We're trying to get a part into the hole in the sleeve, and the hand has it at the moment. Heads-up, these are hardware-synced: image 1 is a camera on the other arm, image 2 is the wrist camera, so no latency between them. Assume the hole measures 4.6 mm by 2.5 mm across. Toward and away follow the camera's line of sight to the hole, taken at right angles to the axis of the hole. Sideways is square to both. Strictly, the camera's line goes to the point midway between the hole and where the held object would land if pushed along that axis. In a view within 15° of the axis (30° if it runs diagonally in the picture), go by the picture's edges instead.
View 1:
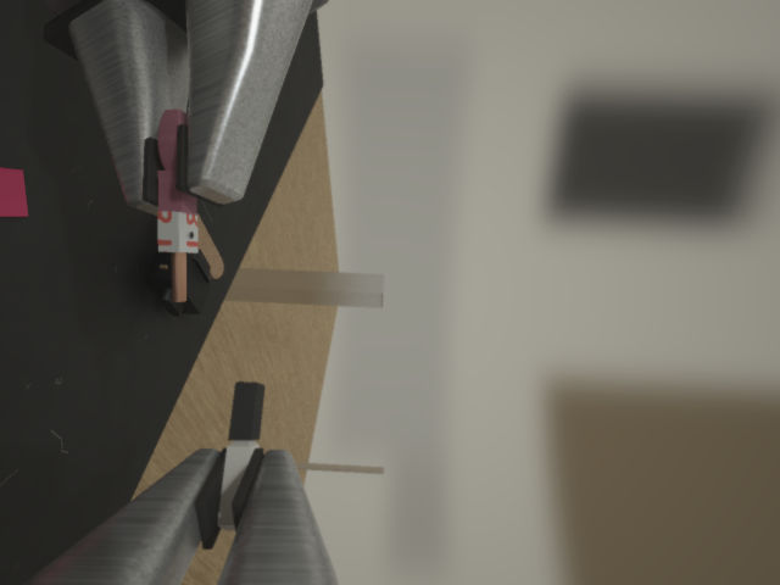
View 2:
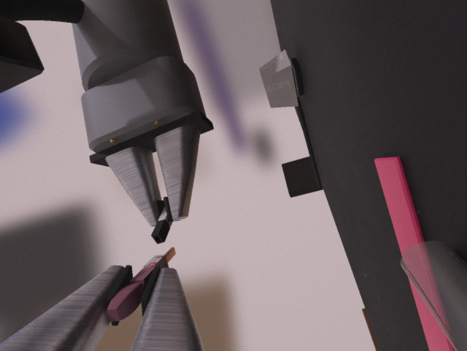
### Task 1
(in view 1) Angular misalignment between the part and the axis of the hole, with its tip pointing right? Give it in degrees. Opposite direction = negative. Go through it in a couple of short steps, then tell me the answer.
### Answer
Tip at (179, 301)
30 mm back along its center line: (177, 179)
If it were straight, that would be at (198, 195)
The difference has a component of 17.9 px left
At about 4.36 px/mm, that's 17.9 / 4.36 = 4.1 mm
Its back end leans asin(4.1 / 30) = 8° that way, so its tip points right
=> +8
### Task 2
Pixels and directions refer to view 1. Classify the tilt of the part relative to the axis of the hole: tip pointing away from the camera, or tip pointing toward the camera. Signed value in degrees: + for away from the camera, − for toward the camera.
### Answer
+20
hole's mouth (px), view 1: (250, 383)
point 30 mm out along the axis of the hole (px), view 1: (264, 269)
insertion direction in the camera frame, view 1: [-0.02, 0.95, -0.30]
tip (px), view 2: (173, 250)
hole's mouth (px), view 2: (157, 239)
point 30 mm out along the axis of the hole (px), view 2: (138, 283)
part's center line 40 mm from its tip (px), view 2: (124, 303)
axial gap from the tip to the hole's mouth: 19.2 mm
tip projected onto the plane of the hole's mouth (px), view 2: (182, 225)
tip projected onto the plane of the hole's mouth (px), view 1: (165, 379)
